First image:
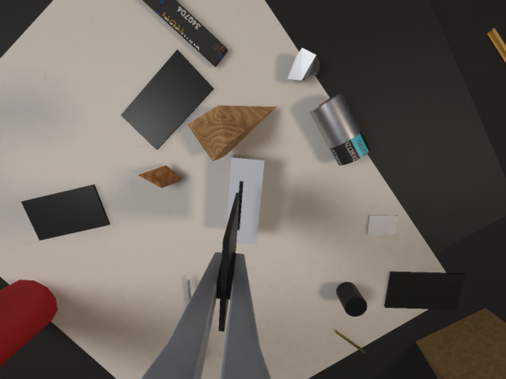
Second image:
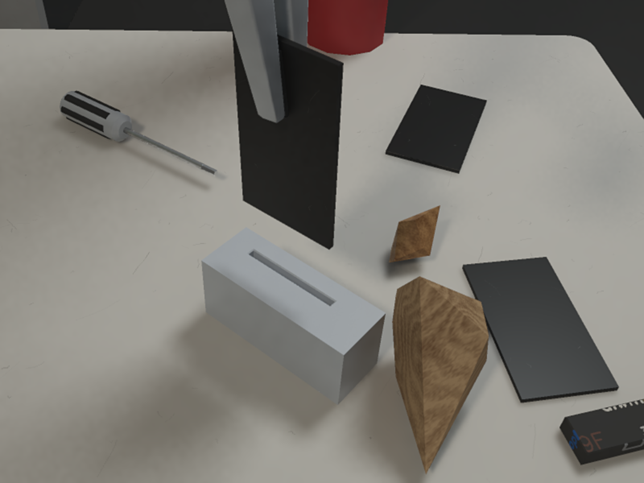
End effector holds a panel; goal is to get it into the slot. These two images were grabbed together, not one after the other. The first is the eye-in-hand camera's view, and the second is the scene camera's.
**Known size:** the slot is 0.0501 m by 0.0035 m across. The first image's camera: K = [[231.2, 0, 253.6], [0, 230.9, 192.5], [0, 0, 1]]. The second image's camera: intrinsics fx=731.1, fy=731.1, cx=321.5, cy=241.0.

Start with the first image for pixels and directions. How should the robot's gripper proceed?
Shift the panel 3 mm towards the camera. Then slide it straight in.
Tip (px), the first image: (236, 220)
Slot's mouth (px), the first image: (239, 206)
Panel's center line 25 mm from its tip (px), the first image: (233, 233)
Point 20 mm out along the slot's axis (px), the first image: (237, 212)
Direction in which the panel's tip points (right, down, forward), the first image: [-0.01, -0.24, 0.97]
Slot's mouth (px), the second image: (290, 276)
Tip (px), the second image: (286, 223)
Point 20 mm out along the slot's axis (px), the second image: (291, 246)
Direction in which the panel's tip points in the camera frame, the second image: [-0.03, 0.71, 0.70]
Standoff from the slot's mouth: 32 mm
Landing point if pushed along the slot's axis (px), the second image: (285, 272)
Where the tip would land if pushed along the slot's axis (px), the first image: (239, 209)
